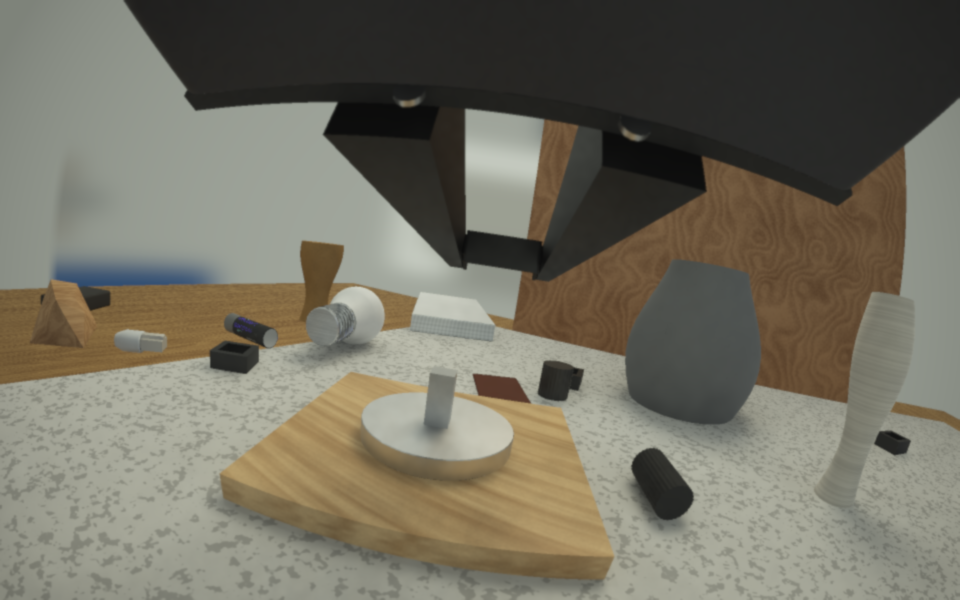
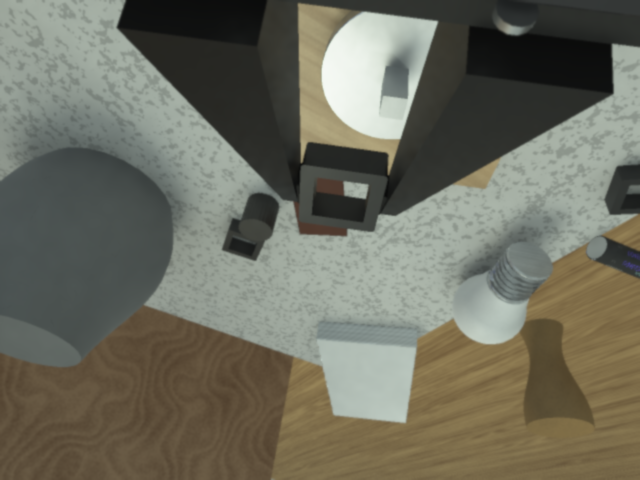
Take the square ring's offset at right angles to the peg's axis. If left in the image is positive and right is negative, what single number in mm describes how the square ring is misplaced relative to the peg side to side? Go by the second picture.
+13.9 mm
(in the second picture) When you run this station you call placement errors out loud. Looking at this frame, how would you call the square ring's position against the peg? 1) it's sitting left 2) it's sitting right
1
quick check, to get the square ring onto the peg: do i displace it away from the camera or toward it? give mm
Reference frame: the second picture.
away from the camera, 1.4 mm
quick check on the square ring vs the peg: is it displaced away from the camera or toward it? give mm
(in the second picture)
toward the camera, 1.4 mm
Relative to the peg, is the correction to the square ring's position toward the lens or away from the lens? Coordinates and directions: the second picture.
Away from the lens
